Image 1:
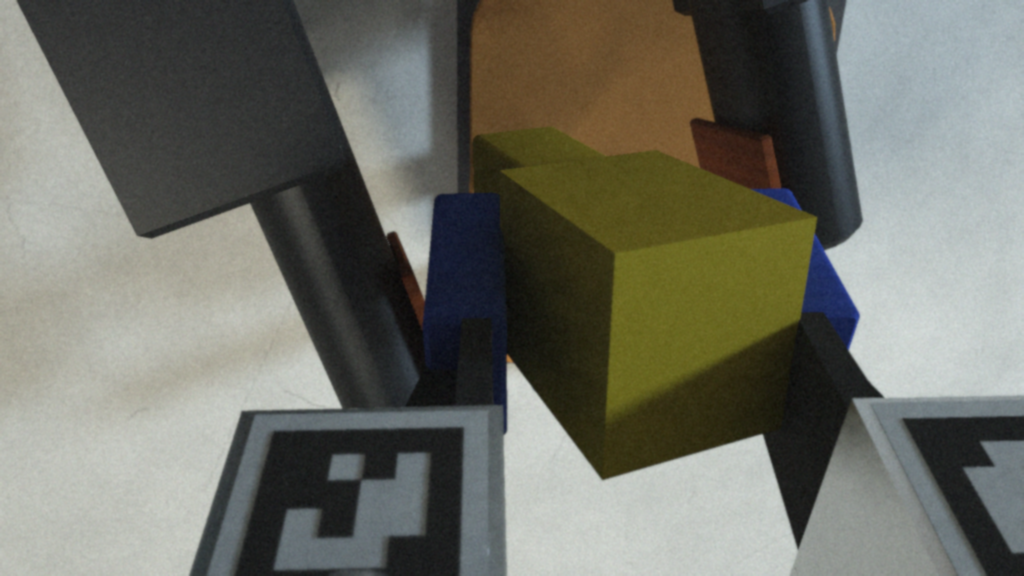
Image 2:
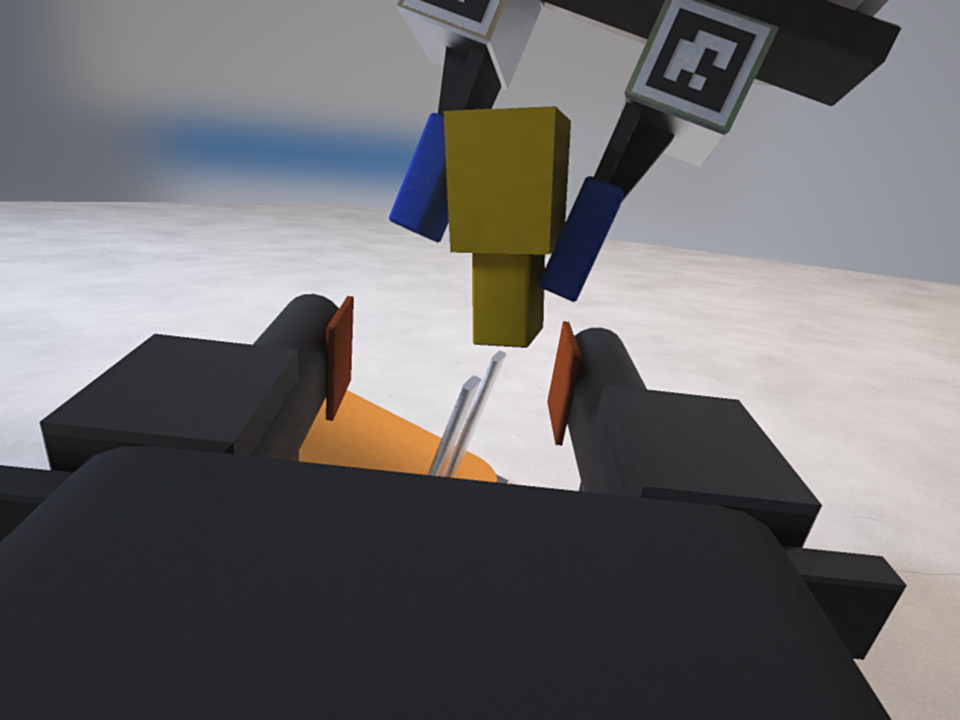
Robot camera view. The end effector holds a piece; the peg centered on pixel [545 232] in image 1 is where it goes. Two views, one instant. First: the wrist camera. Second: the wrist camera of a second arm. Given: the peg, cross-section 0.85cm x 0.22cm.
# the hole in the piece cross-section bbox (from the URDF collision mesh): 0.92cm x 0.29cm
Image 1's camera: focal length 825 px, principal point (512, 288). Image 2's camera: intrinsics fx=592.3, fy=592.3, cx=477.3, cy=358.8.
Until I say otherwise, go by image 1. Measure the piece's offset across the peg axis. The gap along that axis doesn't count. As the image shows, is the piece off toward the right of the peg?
No

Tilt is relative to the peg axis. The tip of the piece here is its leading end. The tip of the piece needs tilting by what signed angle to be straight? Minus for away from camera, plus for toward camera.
-4°

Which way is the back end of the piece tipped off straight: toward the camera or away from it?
The back end is tipped away from the camera.

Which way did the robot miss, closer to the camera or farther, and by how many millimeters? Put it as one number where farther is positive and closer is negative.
-11 mm

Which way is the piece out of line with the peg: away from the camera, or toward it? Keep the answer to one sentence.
It is out of line toward the camera.

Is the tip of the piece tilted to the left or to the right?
The tip is tilted to the left.

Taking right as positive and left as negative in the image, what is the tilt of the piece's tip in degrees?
-21°

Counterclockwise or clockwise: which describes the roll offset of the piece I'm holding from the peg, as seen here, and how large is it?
Counterclockwise, 2°.

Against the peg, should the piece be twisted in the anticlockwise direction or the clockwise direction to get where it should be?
clockwise

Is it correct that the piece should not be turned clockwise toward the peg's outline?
No
